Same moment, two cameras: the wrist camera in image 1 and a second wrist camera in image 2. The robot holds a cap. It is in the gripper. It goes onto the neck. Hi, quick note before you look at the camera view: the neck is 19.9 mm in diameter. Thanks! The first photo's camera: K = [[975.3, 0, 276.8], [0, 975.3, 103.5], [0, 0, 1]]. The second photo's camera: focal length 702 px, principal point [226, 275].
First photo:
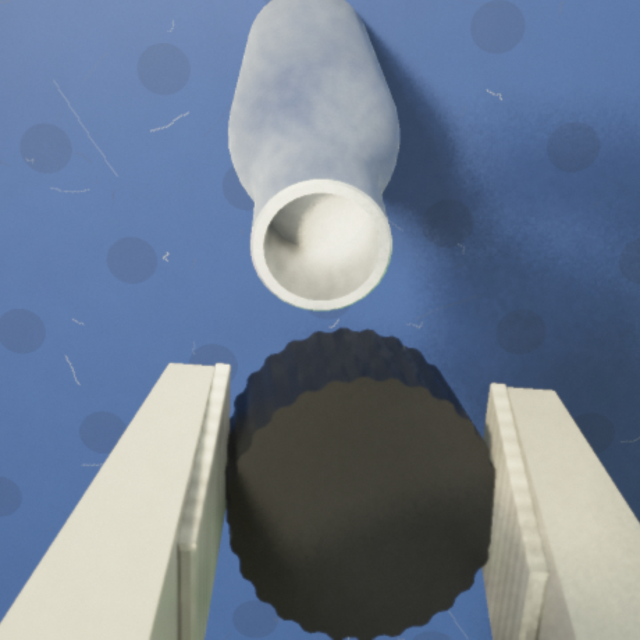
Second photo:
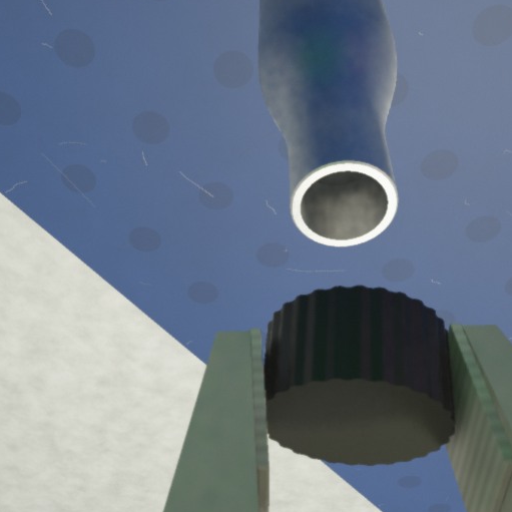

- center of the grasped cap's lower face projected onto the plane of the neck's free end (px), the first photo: [331, 285]
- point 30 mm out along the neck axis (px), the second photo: [358, 326]
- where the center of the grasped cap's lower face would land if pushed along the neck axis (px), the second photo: [336, 181]
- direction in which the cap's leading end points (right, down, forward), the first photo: [-0.07, -0.10, 0.99]
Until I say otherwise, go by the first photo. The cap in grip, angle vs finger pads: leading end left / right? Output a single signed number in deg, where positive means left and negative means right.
+7
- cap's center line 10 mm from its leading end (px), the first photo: [359, 491]
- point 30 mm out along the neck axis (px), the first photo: [328, 356]
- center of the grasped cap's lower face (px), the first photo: [344, 444]
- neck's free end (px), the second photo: [343, 207]
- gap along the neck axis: 37.7 mm
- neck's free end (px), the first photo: [321, 247]
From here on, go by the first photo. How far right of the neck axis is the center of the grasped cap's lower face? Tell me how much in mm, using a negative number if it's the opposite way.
+1.0
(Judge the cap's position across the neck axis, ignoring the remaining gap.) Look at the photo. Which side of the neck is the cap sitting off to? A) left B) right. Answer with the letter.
B
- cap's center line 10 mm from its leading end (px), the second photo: [354, 402]
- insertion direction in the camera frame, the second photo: [0.05, -0.68, 0.73]
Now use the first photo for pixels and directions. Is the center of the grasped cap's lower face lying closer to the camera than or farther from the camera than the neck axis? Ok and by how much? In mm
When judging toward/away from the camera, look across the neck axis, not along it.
5.9 mm farther
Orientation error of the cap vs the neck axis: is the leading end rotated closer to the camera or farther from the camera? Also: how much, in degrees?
9° farther
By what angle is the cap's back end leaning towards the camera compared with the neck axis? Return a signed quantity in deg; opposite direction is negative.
+9
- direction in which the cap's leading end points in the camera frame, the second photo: [0.12, -0.79, 0.60]
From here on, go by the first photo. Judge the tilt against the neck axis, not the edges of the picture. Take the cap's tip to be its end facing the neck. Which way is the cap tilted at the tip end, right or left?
Left
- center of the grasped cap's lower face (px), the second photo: [355, 338]
